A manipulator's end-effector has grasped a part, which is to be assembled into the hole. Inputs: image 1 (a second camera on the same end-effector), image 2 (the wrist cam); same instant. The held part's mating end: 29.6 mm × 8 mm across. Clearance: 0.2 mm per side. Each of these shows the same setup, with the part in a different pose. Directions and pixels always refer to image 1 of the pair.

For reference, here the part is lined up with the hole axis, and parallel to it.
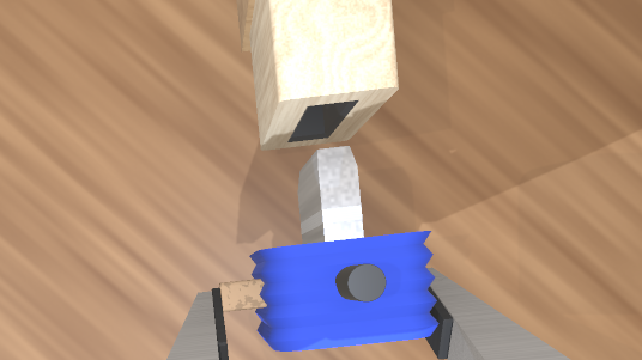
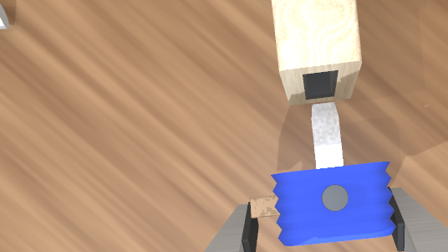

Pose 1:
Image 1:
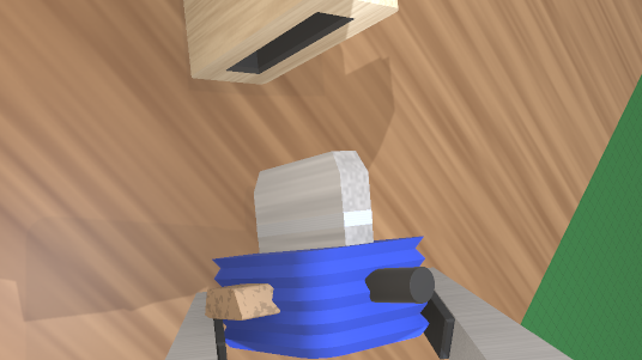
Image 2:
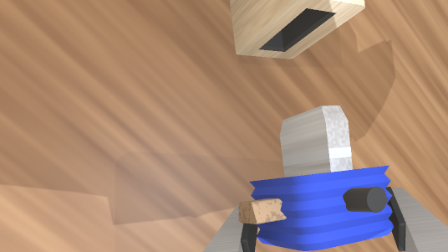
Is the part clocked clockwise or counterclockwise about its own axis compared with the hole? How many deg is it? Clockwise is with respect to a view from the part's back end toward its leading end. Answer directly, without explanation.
Counterclockwise, 1°
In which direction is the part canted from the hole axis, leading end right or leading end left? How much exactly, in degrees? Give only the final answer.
0°
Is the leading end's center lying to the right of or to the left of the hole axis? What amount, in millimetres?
Right, 2 mm
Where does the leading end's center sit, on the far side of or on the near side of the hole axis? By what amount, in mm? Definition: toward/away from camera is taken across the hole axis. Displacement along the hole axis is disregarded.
Far side, 1 mm
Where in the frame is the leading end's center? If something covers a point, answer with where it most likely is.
[304, 161]

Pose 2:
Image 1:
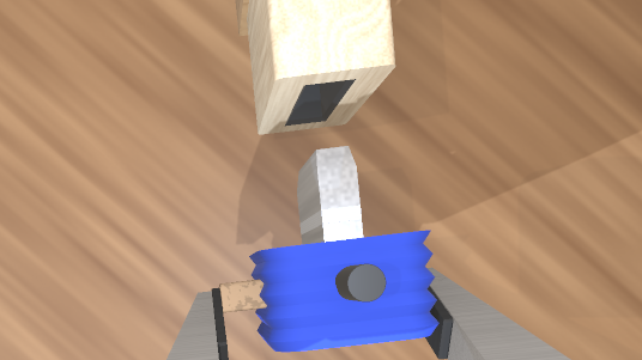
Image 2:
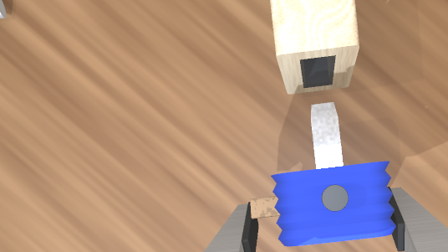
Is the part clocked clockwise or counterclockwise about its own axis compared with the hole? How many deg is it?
0°
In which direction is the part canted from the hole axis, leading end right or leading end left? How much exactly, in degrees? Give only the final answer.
0°
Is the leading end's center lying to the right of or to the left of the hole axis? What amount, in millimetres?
0 mm
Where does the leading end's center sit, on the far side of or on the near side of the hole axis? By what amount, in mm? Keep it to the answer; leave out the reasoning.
0 mm
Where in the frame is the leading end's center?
[321, 159]

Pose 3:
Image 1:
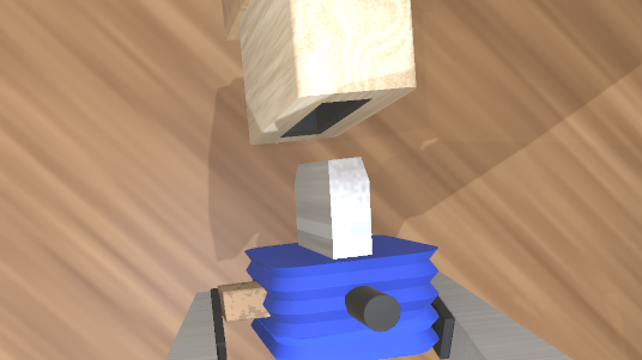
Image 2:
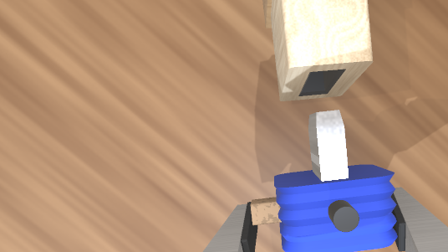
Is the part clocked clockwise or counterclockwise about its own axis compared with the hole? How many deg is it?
Counterclockwise, 3°
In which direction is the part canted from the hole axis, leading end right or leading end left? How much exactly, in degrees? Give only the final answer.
Right, 2°
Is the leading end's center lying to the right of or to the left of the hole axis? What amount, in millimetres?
0 mm
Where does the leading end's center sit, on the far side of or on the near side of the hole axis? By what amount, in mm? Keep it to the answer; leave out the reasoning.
Near side, 2 mm
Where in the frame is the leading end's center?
[326, 160]
